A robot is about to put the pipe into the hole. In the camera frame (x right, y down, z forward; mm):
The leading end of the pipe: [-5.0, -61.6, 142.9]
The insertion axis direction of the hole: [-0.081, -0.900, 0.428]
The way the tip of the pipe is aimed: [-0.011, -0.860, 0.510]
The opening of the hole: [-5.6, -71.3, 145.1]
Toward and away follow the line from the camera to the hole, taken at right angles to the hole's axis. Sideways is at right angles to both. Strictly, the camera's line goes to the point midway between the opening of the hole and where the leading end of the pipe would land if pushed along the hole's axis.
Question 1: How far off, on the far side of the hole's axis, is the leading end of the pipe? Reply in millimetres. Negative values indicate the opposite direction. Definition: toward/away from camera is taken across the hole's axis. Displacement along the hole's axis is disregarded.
+2.2
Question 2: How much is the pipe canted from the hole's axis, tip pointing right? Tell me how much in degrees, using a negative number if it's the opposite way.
+4
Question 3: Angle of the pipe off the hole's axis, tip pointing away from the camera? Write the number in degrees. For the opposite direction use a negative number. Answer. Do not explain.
+5
